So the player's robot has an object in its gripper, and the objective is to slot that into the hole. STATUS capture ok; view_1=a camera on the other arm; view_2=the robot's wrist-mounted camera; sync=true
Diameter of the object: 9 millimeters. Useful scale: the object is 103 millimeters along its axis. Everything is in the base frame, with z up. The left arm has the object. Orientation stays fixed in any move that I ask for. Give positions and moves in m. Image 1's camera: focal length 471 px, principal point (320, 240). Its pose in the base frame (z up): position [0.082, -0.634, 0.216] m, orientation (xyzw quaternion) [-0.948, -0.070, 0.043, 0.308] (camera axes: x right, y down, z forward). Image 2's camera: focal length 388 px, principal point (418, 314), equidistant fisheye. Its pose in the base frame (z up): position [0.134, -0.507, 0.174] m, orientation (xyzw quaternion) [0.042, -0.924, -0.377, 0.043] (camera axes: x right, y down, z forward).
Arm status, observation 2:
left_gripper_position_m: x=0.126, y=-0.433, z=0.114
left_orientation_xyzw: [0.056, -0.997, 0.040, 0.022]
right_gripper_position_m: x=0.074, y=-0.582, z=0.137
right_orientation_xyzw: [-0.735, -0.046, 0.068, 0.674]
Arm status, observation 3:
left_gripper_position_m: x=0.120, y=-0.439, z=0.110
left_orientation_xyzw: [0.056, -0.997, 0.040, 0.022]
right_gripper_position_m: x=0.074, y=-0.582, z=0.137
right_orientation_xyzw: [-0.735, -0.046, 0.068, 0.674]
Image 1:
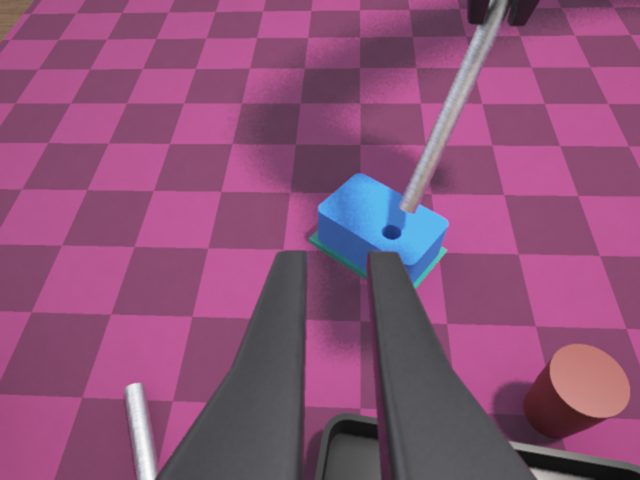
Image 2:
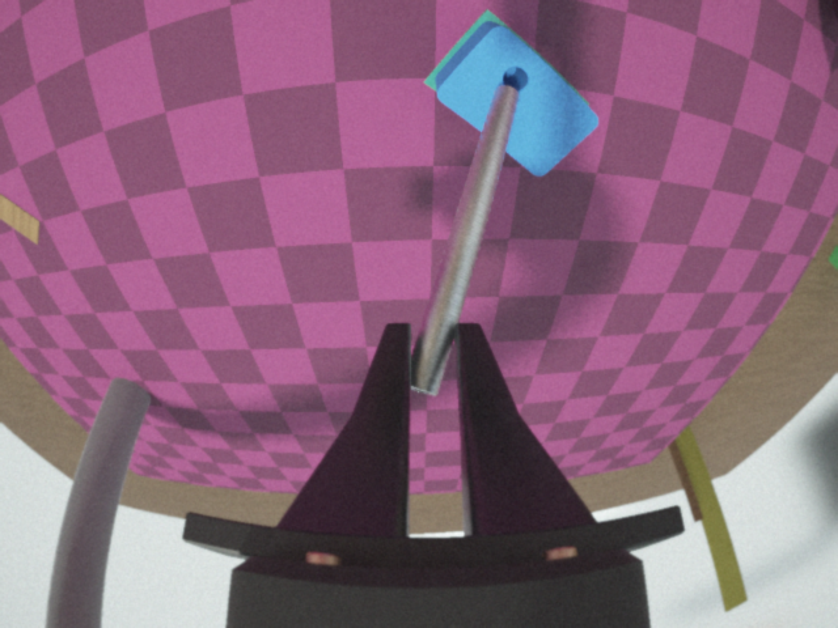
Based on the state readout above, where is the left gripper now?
x=0.120, y=-0.439, z=0.110
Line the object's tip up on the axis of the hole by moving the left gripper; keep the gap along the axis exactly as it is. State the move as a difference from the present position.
x=-0.006, y=-0.004, z=0.000
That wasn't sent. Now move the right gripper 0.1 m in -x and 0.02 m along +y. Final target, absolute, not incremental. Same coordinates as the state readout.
x=-0.026, y=-0.562, z=0.137
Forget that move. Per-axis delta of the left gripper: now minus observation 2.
x=-0.006, y=-0.006, z=-0.004
